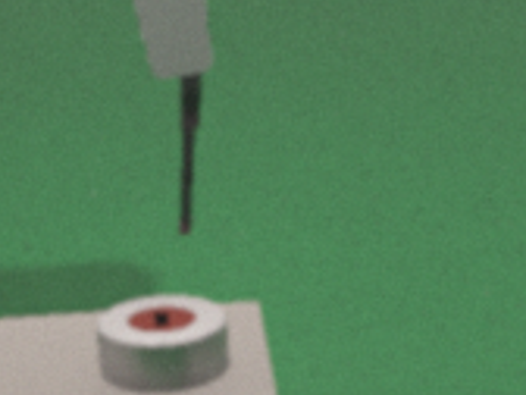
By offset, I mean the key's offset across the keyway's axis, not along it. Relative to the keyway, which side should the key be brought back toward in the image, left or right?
Left

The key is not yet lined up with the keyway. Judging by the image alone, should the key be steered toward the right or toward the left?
Toward the left

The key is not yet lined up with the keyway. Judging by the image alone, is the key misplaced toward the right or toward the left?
Toward the right

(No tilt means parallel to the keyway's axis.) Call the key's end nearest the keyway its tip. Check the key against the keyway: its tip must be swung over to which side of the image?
Right

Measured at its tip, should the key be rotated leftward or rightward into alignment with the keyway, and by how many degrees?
Rightward, 5°
